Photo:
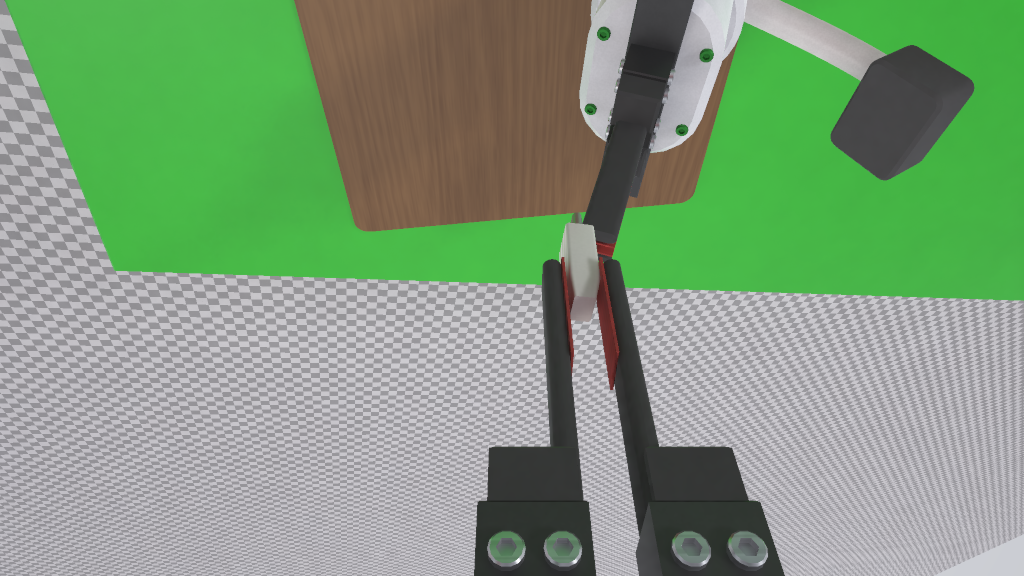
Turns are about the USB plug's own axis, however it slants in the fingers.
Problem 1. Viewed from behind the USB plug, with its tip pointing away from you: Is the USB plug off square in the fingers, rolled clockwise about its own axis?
yes
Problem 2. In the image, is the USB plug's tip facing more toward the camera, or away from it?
away
